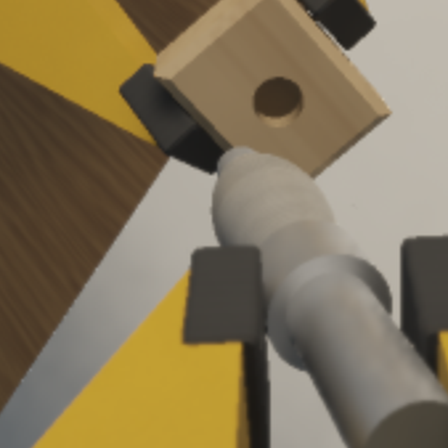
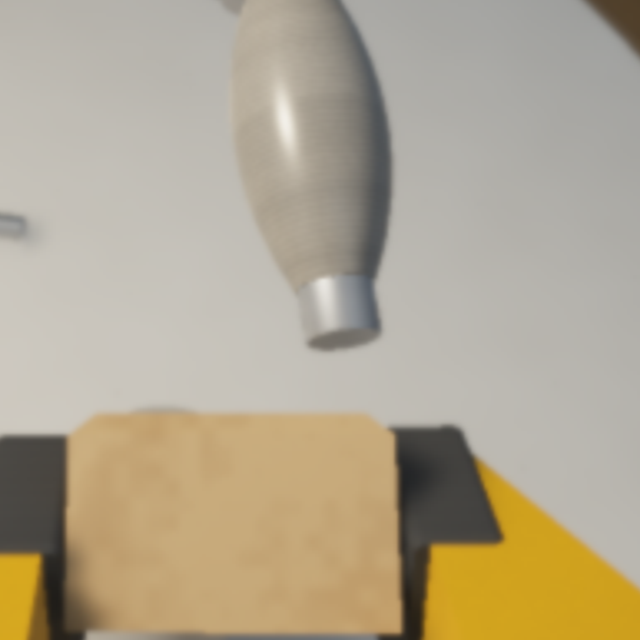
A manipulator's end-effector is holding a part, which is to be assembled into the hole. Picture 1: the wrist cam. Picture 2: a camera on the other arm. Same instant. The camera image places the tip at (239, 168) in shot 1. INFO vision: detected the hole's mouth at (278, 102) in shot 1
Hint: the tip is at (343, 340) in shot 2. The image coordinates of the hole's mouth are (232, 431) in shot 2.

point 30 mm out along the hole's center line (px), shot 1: (298, 164)
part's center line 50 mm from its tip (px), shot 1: (339, 329)
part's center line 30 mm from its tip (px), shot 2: (296, 48)
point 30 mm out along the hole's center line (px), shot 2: (230, 108)
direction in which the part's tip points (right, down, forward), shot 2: [0.11, 0.94, -0.33]
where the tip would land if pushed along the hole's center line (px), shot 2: (346, 433)
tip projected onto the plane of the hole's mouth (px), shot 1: (237, 151)

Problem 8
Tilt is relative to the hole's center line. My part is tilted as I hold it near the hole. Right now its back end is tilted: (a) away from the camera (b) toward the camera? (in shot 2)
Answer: a

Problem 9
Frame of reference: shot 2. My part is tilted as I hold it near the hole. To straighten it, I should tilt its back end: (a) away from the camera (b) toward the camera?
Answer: b

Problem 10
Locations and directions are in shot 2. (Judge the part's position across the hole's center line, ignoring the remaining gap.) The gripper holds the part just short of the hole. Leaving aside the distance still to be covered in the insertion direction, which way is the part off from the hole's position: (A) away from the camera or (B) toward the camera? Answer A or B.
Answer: A

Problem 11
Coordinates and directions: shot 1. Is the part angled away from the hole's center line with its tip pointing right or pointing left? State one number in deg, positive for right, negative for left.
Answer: -8.9

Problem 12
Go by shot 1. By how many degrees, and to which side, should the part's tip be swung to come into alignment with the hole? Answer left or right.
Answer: 8.9 degrees, right
